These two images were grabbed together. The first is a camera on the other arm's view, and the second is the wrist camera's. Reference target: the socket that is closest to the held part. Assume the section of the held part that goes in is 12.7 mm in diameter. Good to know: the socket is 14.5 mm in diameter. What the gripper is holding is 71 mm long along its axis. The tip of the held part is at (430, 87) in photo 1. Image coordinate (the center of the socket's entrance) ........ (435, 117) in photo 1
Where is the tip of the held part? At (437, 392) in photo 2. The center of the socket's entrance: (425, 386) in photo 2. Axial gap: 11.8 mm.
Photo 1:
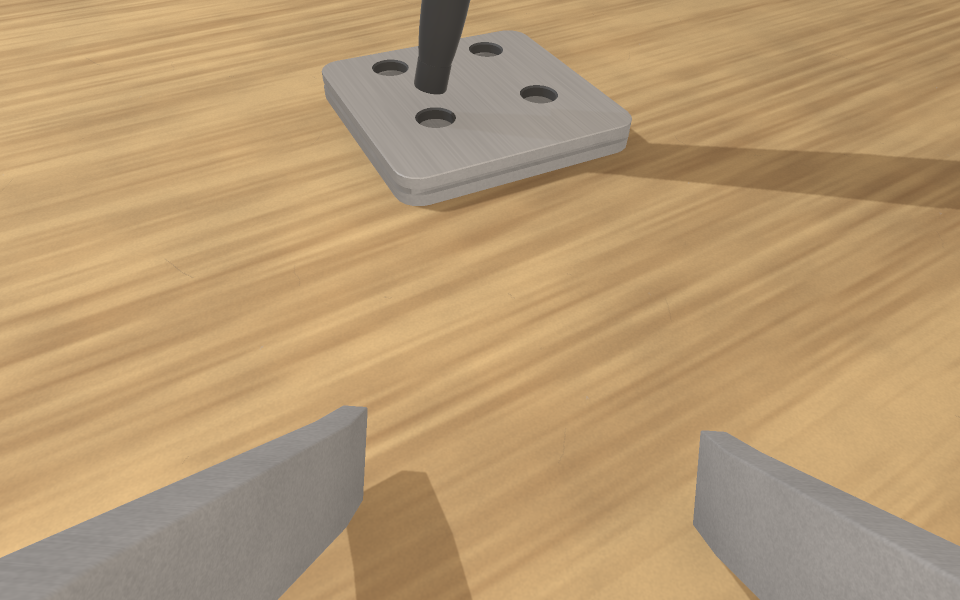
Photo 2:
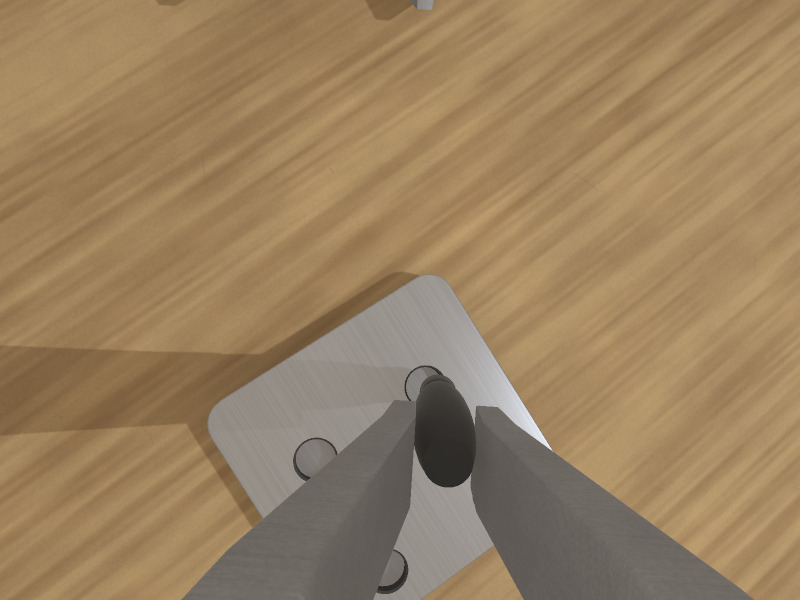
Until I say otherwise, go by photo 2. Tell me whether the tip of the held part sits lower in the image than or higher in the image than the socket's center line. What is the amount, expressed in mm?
lower, 0.8 mm
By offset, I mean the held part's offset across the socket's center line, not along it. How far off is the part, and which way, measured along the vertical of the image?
0.8 mm toward the bottom
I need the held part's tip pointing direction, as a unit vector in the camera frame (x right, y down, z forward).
[0.04, -0.06, 1.00]
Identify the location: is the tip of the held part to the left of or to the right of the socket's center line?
right
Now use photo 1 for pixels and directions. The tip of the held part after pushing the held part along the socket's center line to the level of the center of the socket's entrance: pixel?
(430, 116)
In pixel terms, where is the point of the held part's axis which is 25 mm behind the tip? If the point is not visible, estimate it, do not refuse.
(442, 19)
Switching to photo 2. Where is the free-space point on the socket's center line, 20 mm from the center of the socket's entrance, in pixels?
(437, 392)
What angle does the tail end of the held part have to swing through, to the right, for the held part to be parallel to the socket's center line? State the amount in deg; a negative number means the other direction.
10
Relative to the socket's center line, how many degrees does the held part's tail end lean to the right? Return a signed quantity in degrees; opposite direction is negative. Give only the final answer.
-10
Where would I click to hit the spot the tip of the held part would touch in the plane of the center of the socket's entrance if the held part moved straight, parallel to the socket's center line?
(430, 388)
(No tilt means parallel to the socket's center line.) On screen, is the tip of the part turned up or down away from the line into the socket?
up
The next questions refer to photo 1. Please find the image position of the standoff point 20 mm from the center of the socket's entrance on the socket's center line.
(434, 68)
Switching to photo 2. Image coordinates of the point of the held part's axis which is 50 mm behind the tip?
(444, 435)
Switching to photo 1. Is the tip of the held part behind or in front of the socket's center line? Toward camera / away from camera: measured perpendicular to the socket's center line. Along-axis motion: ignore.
behind
